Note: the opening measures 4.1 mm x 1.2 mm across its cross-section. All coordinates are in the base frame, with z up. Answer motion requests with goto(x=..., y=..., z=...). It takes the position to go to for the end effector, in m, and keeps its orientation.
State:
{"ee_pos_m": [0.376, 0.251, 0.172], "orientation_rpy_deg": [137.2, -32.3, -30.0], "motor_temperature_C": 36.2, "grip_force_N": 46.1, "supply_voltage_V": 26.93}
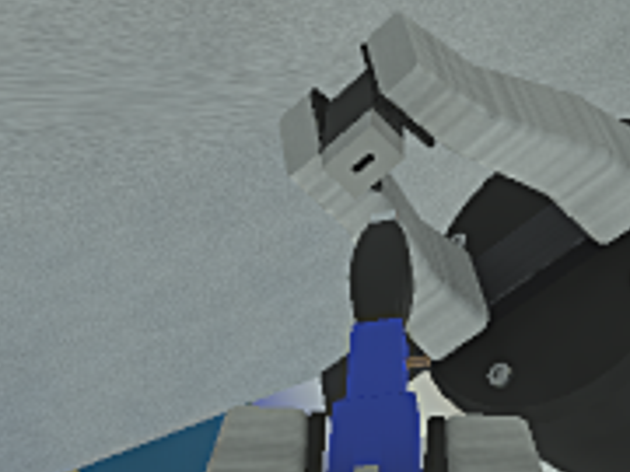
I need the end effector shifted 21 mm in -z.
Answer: goto(x=0.376, y=0.251, z=0.151)
